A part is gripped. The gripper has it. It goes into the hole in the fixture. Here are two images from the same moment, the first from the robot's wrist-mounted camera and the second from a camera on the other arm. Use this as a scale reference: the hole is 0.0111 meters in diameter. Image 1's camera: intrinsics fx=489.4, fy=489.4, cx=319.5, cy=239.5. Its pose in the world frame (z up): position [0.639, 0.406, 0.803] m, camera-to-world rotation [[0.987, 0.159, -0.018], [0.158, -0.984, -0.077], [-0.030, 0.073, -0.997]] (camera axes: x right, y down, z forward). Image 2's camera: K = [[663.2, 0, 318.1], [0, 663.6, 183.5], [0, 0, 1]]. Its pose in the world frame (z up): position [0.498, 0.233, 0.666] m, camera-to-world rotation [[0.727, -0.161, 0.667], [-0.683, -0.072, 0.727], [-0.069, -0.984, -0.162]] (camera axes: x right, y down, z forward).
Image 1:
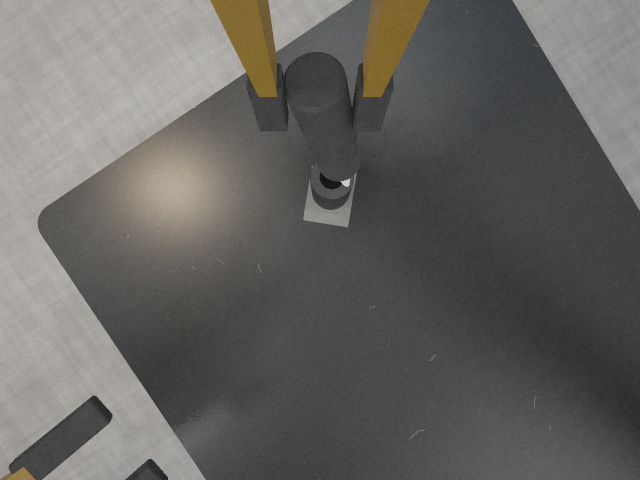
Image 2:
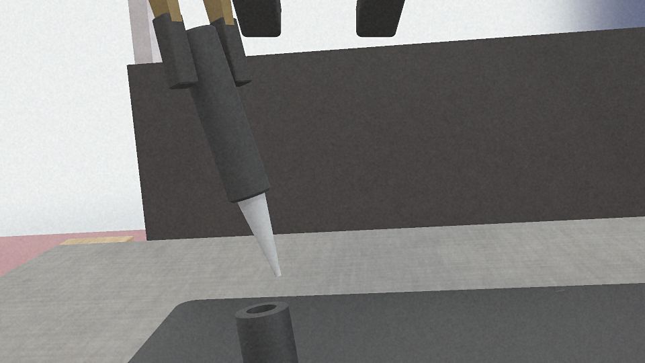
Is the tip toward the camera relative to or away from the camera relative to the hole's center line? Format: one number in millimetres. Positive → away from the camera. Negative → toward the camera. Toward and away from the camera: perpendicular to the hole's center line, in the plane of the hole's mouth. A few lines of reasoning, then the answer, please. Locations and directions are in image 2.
Tip at (278, 275), hole at (261, 308)
Gap along the axis ≈ 10.5 mm
Pushed straight in, it lands at (283, 304)
Its miss has a component of 0.4 px away from the camera
Scale that way ≈ 0.62 px/mm
Offset = 0.4 / 0.62 = 0.6 mm
=> +0.6
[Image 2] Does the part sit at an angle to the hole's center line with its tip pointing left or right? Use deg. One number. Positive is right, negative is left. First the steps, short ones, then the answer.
Tip at (278, 275)
50 mm back along its center line: (232, 144)
If it were straight, that would be at (254, 139)
The difference has a component of 22.6 px left
At about 2.83 px/mm, that's 22.6 / 2.83 = 8.0 mm
Its back end leans asin(8.0 / 50) = 9° that way, so its tip points right
=> +9
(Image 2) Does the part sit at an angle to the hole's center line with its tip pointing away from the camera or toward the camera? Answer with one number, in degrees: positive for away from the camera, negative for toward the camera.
+2
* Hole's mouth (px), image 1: (331, 176)
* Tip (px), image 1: (346, 184)
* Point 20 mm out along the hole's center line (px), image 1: (332, 167)
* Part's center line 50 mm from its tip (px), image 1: (333, 141)
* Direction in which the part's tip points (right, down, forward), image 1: [0.14, 0.16, 0.98]
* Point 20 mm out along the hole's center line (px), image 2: (251, 254)
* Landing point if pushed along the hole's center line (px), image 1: (345, 188)
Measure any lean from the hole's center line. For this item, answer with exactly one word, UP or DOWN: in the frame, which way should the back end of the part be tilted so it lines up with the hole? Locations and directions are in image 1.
DOWN
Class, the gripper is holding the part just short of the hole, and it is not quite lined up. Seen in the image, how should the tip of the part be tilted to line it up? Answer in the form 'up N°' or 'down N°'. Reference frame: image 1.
up 5°
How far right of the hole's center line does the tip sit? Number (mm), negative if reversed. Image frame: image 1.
+6.1
